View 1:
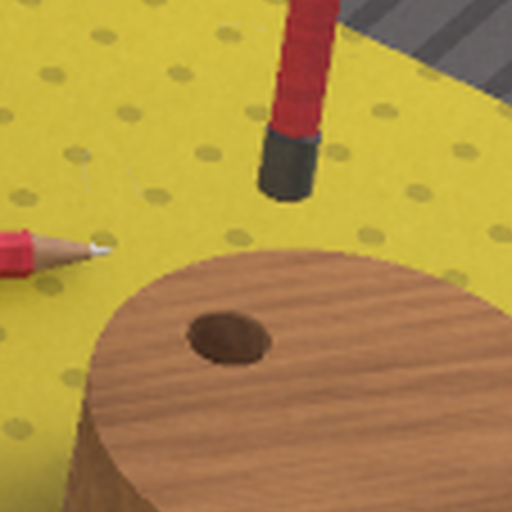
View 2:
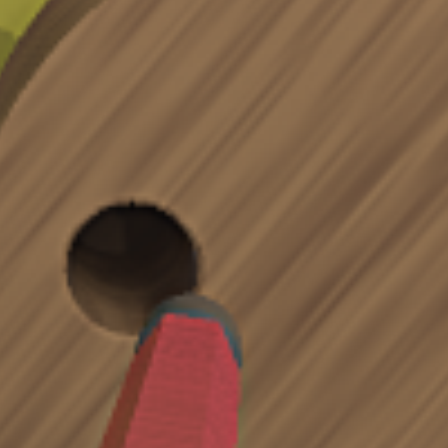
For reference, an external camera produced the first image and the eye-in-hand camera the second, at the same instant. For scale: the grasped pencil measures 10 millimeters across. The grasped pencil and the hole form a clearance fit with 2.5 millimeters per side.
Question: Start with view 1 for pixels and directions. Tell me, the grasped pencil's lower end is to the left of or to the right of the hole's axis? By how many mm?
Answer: right, 4.2 mm
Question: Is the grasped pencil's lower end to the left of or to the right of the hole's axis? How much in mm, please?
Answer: right, 4.2 mm
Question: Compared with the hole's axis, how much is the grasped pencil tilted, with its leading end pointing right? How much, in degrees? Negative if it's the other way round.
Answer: +3
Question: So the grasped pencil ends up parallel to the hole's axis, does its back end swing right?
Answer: yes
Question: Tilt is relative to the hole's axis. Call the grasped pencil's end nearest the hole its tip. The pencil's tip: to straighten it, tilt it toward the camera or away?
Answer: Away, by 9°.
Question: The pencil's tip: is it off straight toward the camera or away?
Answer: Toward, by 9°.
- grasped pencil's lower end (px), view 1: (283,192)
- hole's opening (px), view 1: (227,337)
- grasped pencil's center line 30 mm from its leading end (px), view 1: (308,41)
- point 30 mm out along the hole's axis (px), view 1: (255,211)
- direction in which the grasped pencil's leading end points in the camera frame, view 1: [-0.08, 0.87, 0.49]
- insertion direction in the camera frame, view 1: [-0.09, 0.78, 0.62]
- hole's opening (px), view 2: (132,270)
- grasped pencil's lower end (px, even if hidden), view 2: (190,344)
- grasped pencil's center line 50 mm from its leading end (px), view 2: (172,434)
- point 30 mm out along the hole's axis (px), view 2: (146,342)
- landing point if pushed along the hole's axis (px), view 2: (168,258)
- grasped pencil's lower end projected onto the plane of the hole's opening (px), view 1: (250,342)
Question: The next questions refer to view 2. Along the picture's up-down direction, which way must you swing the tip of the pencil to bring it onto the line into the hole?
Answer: Upward
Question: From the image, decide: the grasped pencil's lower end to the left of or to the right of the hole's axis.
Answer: right
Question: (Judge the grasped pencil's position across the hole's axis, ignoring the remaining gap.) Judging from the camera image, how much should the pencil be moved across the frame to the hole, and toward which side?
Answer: 4.0 mm toward the left
